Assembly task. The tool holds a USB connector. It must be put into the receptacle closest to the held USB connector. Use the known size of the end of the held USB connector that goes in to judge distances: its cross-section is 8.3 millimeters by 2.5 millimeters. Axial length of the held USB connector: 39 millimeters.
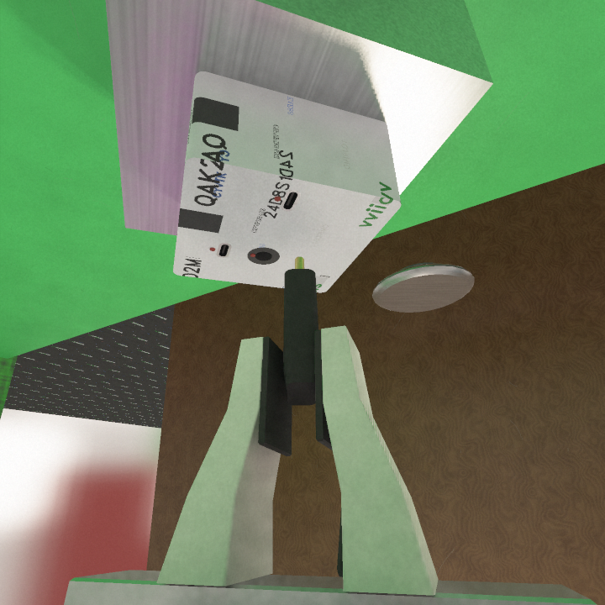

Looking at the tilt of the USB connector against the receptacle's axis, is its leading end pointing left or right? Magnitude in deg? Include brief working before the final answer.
Leading end at [299, 266]
30 mm back along its center line: [301, 359]
If it were straight, that would be at [303, 372]
The difference has a component of 2.1 px left
At about 4.2 px/mm, that's 2.1 / 4.2 = 0.5 mm
Its back end leans asin(0.5 / 30) = 1° that way, so its leading end points right
Final answer: 1 deg right
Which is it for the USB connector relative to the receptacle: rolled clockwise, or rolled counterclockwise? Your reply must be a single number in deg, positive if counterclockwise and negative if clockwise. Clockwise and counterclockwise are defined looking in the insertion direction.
18
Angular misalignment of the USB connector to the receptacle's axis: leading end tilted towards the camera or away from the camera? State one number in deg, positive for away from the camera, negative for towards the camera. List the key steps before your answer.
If it were straight, the USB connector would be seen about 60° from end-on
It's seen about 45° from end-on
Its back end leans 60 - 45 = 15° towards the camera, so its leading end points away from the camera
Final answer: 15
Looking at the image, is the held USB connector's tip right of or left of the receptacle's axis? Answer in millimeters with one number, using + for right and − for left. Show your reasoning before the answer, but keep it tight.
Leading end at [299, 266], receptacle at [290, 200]
Gap along the axis ≈ 26.1 mm
Pushed straight in, it lands at [296, 192]
Its miss has a component of 6.4 px right
Scale that way ≈ 3.23 px/mm
Offset = 6.4 / 3.23 = 2.0 mm
Final answer: 2.0
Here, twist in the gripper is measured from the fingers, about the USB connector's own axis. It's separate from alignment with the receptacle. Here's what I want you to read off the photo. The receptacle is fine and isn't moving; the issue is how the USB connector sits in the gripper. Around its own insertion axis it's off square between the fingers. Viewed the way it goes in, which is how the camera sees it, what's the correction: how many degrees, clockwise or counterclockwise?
18 degrees counterclockwise
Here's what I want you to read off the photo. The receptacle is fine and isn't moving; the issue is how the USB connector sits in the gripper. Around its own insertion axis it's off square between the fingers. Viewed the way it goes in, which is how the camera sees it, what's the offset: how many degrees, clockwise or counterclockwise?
18 degrees clockwise
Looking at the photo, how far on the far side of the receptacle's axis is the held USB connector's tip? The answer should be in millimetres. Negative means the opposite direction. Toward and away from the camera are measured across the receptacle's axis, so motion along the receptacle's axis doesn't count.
-3.7
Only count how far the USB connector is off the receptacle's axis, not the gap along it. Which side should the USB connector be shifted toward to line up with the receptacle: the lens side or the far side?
the far side
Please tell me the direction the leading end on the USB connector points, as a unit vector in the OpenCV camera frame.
[-0.02, -0.76, 0.65]
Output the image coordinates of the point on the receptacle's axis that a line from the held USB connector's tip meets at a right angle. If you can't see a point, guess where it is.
[292, 273]
